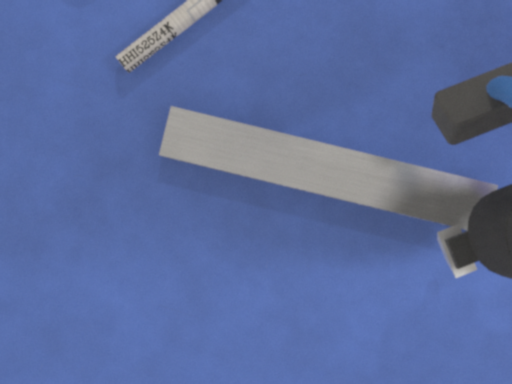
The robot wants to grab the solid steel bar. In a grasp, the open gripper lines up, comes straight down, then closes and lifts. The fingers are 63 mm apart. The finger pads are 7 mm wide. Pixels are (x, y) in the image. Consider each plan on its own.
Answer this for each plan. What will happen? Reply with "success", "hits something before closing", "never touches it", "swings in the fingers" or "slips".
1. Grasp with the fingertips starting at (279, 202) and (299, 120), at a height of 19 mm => never touches it
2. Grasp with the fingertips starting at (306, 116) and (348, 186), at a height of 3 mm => hits something before closing
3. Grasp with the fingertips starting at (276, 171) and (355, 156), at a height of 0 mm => hits something before closing
